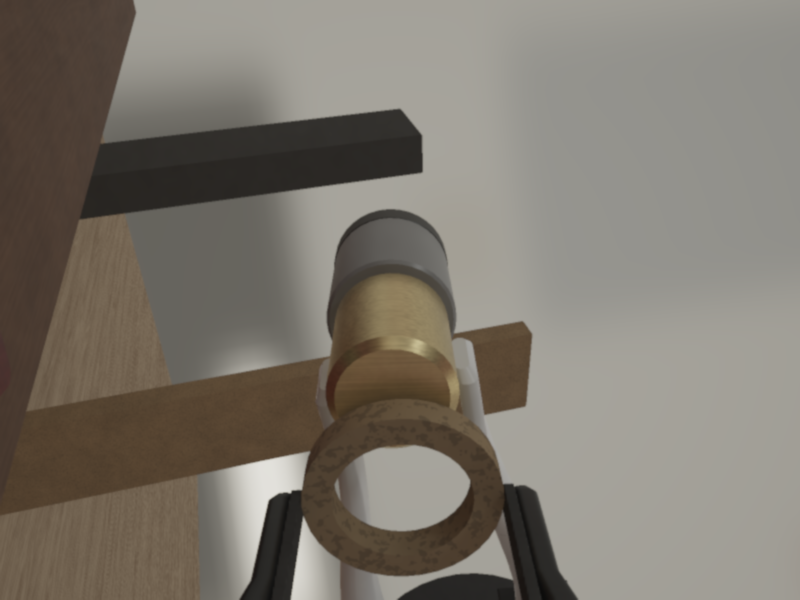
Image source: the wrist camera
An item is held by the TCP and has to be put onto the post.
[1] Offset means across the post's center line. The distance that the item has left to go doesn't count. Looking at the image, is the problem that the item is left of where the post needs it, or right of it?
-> It's right of it.

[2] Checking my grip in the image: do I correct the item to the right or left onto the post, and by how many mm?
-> Left, 1 mm

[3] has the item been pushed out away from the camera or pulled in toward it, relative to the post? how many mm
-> pushed out away from the camera, 16 mm

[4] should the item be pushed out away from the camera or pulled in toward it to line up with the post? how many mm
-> pulled in toward the camera, 16 mm

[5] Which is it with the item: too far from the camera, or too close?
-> Too far from the camera, 16 mm.
